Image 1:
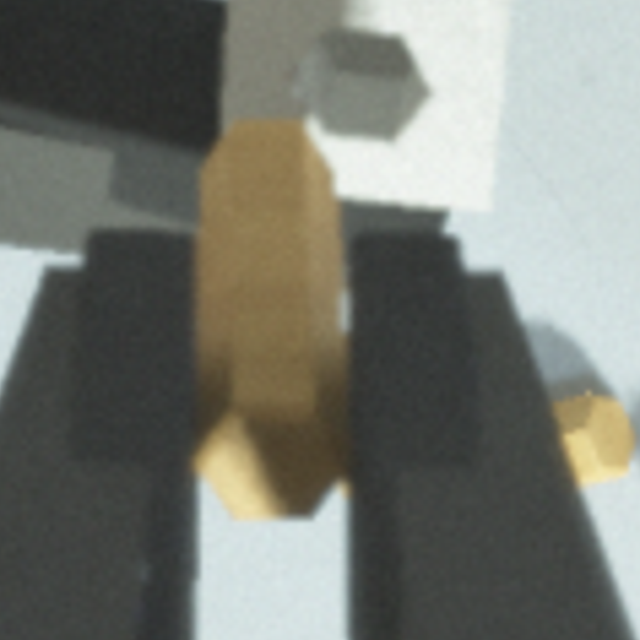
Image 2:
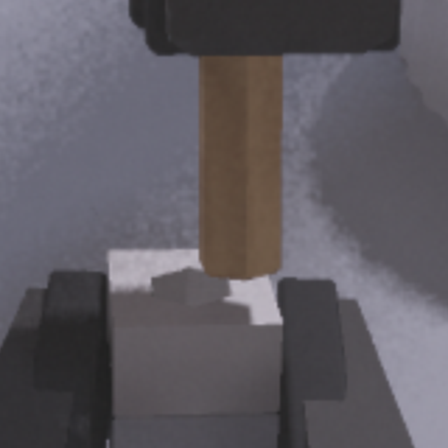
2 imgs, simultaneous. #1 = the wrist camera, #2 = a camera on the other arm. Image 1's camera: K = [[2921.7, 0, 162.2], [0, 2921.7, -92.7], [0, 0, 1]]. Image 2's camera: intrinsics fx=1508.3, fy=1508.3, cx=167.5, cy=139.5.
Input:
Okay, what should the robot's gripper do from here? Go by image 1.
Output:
Tilt the grasped peg's rear end 7 degrees to the left, pivoting on its tip. Twist it 3 degrees clockwise, as seen from its rear end. Shift the grasped peg 4 mm to the right and 5 mm toward the viewer. Then slide it straight in.
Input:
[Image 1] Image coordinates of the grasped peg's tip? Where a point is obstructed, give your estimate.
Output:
(268, 166)
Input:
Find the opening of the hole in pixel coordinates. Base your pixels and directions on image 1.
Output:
(361, 85)
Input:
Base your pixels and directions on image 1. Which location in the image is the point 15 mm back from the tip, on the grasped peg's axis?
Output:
(270, 305)
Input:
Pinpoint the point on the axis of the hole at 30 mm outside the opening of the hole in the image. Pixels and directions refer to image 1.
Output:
(303, 369)
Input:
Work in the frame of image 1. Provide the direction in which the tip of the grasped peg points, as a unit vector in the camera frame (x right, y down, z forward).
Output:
[0.02, -0.42, 0.91]
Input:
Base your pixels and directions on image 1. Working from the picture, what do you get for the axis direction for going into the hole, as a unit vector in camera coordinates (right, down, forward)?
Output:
[0.16, -0.42, 0.89]
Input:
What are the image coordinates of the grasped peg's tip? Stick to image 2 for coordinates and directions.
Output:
(239, 269)
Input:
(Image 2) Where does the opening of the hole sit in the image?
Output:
(190, 285)
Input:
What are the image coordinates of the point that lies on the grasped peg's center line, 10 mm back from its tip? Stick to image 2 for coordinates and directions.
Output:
(239, 162)
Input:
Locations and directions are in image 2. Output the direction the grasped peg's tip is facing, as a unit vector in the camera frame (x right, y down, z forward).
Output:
[0.01, 0.98, 0.22]
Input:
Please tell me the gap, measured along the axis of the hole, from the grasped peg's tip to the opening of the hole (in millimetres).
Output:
4
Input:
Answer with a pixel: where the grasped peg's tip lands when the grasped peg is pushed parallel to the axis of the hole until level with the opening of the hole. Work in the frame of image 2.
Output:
(238, 307)
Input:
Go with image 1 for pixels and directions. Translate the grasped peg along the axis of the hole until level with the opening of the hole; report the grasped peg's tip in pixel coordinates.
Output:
(276, 134)
